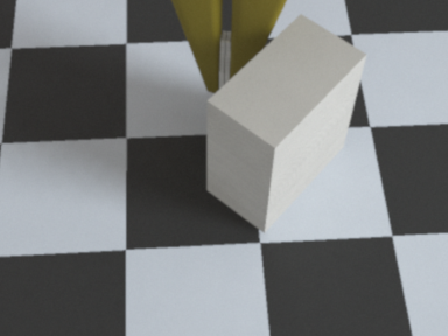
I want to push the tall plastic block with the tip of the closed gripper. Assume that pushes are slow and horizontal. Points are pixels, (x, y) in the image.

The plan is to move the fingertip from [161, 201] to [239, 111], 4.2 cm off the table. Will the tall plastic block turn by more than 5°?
Yes
